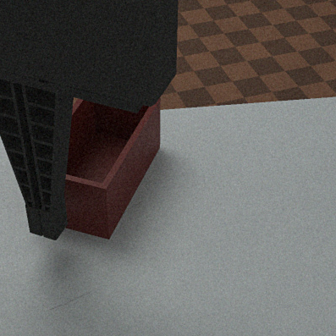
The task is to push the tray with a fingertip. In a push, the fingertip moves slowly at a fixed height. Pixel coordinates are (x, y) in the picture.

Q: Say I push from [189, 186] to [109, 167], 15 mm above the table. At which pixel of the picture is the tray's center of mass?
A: [99, 161]

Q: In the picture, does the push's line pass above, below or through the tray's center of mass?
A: Through it

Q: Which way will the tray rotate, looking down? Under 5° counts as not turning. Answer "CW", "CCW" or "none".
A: none
